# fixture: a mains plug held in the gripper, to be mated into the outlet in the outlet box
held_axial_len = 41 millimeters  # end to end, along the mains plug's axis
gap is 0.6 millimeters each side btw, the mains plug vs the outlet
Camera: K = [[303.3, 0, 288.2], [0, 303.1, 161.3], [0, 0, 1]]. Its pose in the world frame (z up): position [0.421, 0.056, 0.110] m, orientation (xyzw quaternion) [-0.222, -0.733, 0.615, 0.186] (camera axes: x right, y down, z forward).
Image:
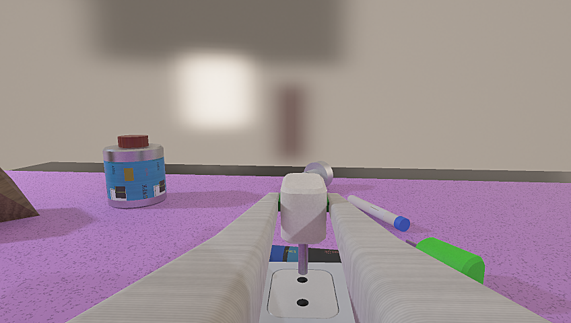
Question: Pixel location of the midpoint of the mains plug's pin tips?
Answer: [302, 262]

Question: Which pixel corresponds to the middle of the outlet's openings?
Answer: [302, 290]

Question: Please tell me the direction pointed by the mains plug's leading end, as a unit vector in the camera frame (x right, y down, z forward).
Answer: [0.00, 0.98, 0.17]

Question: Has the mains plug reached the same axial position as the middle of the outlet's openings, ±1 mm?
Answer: no

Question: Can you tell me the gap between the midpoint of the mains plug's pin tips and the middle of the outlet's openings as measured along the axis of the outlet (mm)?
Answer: 14.8 mm

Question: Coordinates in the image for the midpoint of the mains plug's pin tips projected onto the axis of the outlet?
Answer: [302, 262]

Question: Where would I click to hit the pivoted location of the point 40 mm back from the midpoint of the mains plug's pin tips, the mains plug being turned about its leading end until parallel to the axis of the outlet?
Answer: [303, 182]

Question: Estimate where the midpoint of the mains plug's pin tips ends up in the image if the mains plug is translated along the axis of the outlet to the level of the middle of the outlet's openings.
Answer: [302, 290]

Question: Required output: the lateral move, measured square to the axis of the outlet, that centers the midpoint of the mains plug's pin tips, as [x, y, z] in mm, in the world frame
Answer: [0.0, 0.0, 0.0]

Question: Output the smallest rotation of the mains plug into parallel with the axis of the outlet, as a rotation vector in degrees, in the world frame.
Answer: [0, 0, 0]

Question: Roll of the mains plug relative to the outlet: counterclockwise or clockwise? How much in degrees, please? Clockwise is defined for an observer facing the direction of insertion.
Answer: 0.0°

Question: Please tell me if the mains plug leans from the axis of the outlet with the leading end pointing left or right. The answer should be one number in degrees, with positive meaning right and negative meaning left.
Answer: 0.0

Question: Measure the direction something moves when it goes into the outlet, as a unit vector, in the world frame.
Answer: [0.00, 0.00, -1.00]
